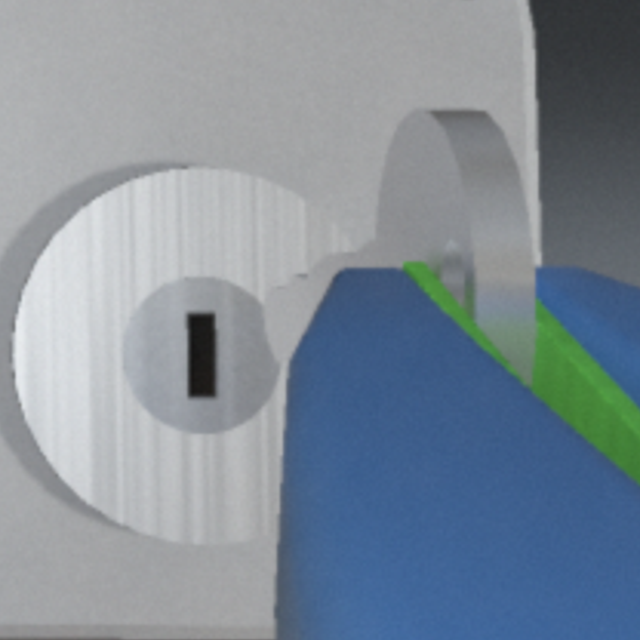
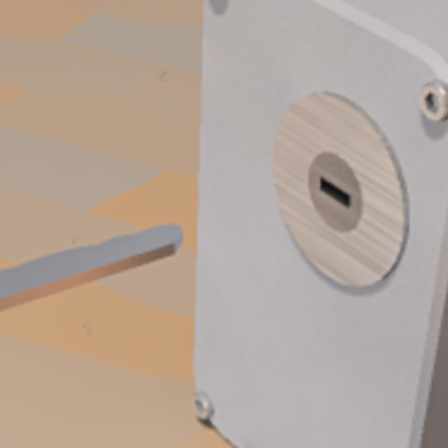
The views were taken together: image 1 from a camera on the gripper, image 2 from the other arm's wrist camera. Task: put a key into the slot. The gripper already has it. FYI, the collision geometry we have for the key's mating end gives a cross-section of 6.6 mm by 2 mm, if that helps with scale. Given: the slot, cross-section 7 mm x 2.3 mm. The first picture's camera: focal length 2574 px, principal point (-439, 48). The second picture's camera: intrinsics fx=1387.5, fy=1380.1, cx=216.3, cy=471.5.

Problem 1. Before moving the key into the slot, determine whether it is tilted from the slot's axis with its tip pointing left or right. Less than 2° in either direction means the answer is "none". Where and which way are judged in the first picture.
none
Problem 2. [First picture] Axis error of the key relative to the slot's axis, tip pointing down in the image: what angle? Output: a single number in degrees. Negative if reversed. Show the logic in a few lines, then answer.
Tip at (278, 314)
50 mm back along its center line: (501, 275)
If it were straight, that would be at (502, 342)
The difference has a component of 66.1 px up in the image
At about 19.73 px/mm, that's 66.1 / 19.73 = 3.4 mm
Its back end leans asin(3.4 / 50) = 4° that way, so its tip points down in the image
Answer: +4
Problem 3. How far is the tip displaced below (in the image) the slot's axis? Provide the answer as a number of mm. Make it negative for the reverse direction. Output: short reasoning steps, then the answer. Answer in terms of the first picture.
Tip at (278, 314), slot at (201, 355)
Gap along the axis ≈ 26.5 mm
Pushed straight in, it lands at (203, 305)
Its miss has a component of 49.5 px up in the image
Scale that way ≈ 12.51 px/mm
Offset = 49.5 / 12.51 = 4.0 mm
Answer: -4.0
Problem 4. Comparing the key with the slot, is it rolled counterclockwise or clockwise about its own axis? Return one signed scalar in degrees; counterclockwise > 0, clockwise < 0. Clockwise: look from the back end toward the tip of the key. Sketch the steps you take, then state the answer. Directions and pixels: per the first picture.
Across its tip, its midline runs from (277, 300) to (278, 329)
Matched to the slot, that would run from (277, 300) to (278, 329)
So it's rolled about 0°
Answer: 0
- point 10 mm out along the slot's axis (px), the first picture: (227, 360)
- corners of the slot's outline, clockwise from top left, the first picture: (186, 311), (215, 311), (217, 398), (188, 398)
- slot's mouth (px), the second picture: (335, 192)
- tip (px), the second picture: (179, 232)
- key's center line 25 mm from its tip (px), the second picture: (25, 281)
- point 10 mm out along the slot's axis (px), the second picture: (284, 211)
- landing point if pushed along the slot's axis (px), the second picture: (318, 180)
